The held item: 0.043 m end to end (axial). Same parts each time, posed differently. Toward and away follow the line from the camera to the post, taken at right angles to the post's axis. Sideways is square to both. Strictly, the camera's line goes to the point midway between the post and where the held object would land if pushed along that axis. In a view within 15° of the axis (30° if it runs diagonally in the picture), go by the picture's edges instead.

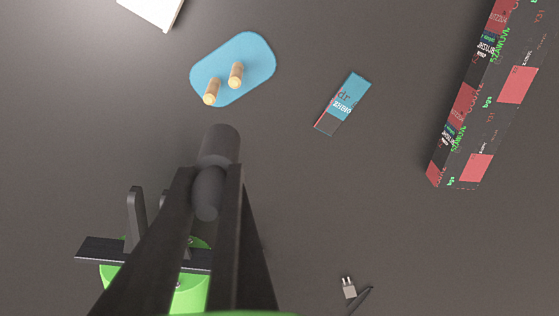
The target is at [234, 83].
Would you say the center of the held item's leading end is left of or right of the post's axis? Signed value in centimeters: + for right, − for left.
0.00
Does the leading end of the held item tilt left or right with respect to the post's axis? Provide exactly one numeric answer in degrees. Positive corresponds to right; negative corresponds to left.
0
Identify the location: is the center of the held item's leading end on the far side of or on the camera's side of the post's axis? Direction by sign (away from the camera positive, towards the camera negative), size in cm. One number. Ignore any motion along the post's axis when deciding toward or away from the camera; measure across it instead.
0.00

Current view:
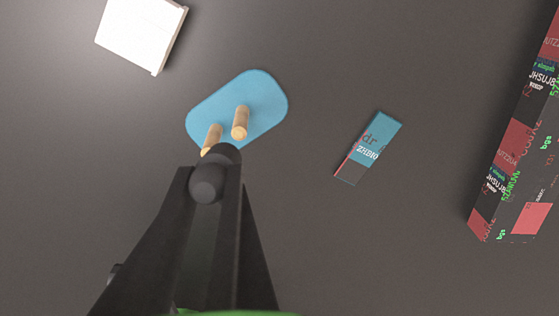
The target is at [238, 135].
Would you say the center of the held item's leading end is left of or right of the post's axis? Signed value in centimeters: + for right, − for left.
-0.40
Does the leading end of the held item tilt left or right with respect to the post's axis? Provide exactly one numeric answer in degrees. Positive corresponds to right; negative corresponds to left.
+4
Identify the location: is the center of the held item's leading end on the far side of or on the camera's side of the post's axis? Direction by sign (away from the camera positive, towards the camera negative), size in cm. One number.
+0.33

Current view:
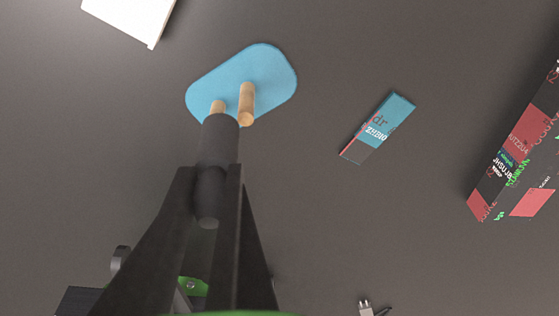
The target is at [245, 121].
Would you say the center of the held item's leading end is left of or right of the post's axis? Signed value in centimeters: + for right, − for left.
-0.92
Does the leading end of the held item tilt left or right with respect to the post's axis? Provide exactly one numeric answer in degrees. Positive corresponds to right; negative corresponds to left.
-1
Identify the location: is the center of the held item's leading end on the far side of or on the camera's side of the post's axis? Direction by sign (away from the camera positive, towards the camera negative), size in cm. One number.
-0.27

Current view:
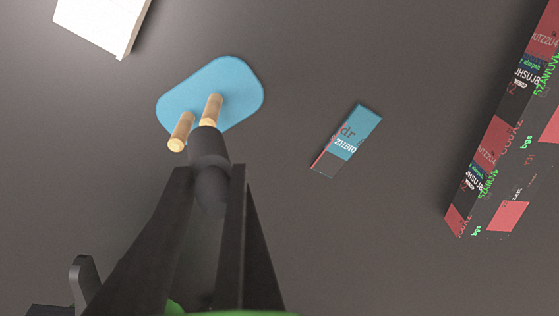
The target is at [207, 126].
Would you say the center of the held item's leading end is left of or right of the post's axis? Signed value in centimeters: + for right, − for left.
+0.11
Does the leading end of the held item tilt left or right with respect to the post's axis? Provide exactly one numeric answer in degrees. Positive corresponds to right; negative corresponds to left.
-12
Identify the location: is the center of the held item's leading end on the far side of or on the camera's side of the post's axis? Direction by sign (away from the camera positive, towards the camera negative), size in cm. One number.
-0.10

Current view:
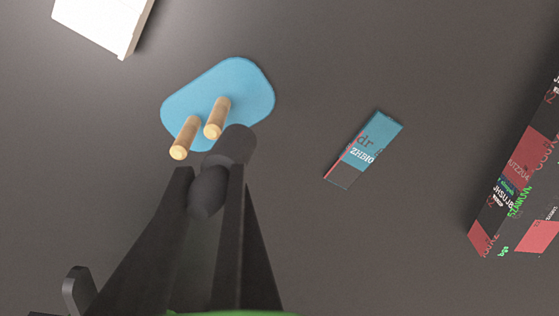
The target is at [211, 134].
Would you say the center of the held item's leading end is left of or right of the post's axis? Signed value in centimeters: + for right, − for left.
+1.10
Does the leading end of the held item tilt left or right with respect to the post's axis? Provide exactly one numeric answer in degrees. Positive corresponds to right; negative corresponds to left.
+9

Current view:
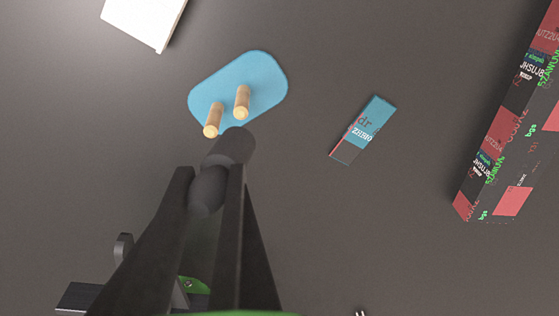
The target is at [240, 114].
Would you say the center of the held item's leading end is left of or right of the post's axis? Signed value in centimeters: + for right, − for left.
+0.07
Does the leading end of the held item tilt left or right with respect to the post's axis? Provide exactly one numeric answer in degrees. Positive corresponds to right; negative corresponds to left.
+12
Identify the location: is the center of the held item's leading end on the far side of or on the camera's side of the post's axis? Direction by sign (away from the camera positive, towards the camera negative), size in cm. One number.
-0.13

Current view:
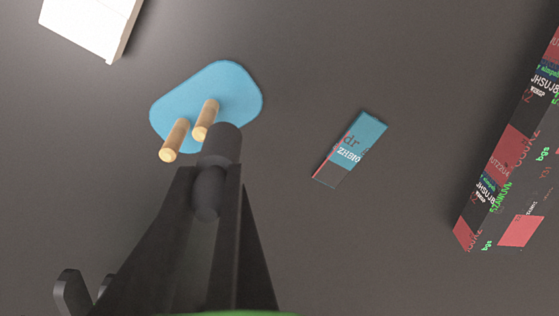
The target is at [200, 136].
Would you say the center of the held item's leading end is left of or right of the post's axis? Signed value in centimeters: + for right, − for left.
+0.90
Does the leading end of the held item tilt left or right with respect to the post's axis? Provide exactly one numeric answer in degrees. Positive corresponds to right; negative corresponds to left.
-1
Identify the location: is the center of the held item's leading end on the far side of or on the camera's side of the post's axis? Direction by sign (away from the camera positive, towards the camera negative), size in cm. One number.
-0.48

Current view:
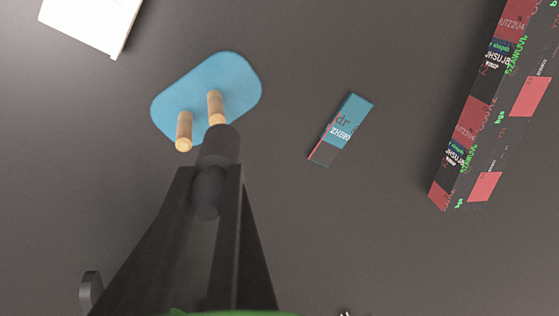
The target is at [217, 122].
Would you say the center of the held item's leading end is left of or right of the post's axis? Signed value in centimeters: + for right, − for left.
+0.12
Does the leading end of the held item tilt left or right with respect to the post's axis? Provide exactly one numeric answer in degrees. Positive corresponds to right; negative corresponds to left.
+10
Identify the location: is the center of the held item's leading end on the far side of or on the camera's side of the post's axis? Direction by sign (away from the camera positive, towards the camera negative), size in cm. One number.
+0.16
